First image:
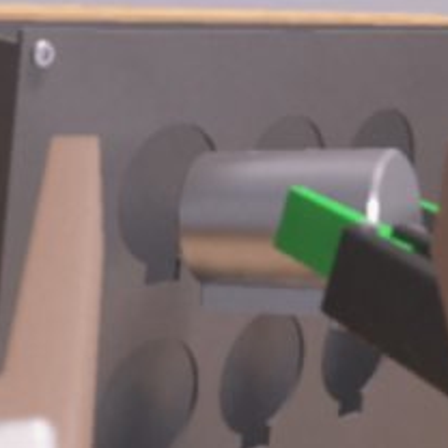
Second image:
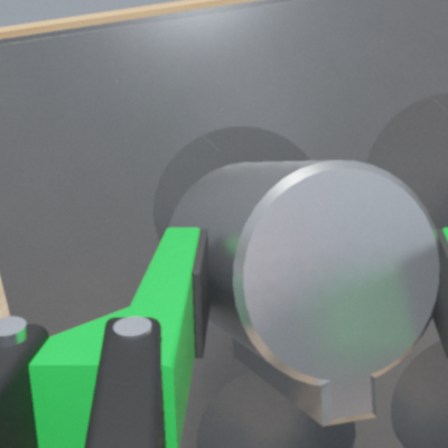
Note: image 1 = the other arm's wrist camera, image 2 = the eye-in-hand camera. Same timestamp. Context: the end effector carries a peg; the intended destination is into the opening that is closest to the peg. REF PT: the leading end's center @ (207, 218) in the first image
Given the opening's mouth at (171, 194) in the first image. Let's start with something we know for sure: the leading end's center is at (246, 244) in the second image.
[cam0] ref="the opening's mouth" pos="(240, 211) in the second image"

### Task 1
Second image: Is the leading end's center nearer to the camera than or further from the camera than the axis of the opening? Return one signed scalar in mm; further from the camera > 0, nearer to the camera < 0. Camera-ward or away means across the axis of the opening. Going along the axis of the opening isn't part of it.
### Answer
3.1
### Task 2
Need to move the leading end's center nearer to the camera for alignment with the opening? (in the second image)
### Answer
Yes
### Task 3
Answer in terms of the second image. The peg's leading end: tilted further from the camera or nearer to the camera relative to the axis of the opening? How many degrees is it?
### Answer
12° further
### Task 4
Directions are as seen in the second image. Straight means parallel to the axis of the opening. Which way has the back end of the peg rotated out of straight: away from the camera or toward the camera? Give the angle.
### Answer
Toward the camera, 12°
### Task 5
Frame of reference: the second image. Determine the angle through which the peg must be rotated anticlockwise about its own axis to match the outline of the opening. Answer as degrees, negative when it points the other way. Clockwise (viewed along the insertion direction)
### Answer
8
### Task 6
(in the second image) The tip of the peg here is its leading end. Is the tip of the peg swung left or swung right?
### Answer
It's swung left.
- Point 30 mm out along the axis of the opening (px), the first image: (256, 222)
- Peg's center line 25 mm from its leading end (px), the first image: (296, 220)
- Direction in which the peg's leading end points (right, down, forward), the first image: [-0.86, 0.07, 0.50]
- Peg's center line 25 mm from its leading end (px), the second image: (286, 256)
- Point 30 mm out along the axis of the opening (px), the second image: (250, 258)
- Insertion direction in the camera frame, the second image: [-0.10, -0.26, 0.96]
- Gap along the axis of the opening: 13.7 mm
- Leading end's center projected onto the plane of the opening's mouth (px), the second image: (242, 224)
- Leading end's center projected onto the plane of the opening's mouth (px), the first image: (169, 206)
